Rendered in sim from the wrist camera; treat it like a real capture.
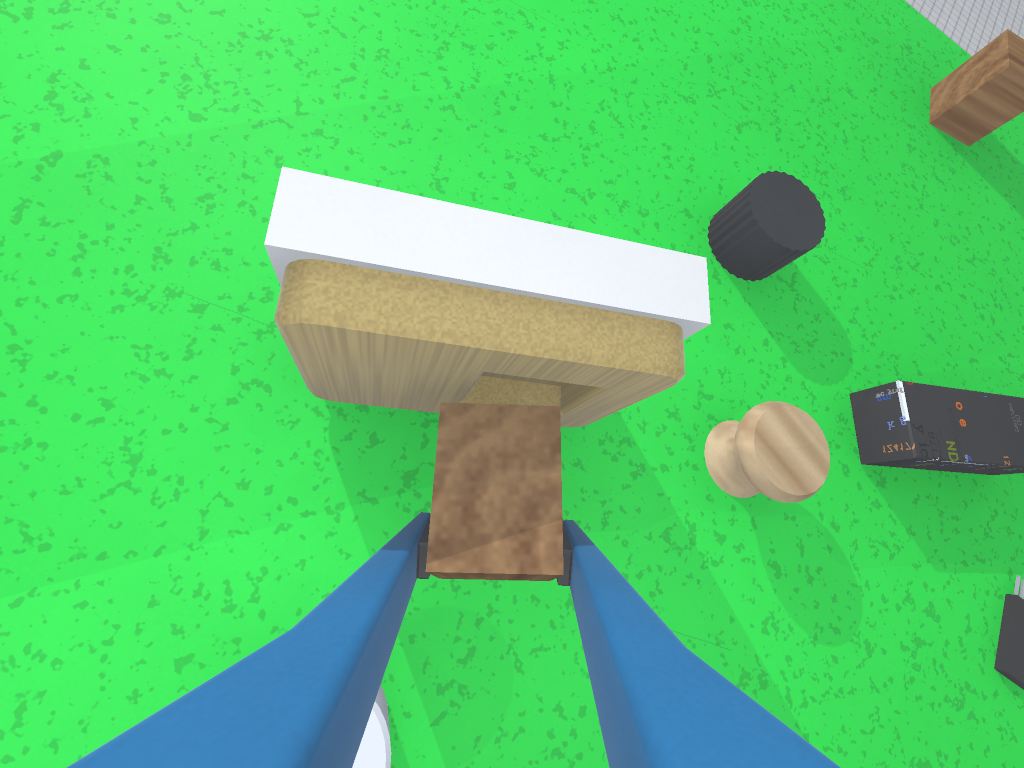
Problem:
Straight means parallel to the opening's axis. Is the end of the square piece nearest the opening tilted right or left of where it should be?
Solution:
left

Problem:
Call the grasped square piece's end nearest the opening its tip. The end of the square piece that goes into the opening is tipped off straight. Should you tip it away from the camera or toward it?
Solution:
toward

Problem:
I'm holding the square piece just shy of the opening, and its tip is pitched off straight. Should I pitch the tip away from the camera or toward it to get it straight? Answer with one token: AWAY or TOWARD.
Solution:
TOWARD

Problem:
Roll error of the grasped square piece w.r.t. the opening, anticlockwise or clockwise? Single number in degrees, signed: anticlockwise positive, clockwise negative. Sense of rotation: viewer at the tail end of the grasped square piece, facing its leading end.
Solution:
13

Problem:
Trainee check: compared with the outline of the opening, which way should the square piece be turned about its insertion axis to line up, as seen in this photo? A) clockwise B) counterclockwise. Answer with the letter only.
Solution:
A

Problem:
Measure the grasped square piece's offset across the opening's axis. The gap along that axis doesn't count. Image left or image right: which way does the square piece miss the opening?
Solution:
Image left

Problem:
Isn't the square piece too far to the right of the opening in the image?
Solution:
No

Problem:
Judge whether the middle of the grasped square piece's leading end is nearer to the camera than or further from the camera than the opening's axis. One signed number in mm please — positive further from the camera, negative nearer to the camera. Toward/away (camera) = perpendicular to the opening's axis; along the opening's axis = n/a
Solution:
2.8

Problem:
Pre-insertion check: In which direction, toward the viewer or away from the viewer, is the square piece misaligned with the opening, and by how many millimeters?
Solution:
Away from the viewer, 2.8 mm

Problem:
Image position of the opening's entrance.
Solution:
[527, 396]

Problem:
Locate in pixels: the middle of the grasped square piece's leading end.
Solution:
[499, 424]

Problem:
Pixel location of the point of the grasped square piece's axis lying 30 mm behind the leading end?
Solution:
[495, 564]

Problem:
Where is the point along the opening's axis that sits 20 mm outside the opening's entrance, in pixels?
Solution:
[523, 486]

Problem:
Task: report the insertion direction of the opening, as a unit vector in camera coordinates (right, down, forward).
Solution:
[0.05, -0.96, 0.29]

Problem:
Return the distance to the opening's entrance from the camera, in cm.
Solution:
11.2 cm

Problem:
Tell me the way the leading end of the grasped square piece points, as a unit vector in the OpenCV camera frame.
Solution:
[0.02, -0.91, 0.42]

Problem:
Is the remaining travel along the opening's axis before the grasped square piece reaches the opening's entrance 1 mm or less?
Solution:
no

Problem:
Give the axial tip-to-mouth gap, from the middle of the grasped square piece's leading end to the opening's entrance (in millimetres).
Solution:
6.2 mm

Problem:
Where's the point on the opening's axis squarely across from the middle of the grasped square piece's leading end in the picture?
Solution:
[526, 423]

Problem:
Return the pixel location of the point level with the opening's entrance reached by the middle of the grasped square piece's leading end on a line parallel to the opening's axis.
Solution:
[501, 397]
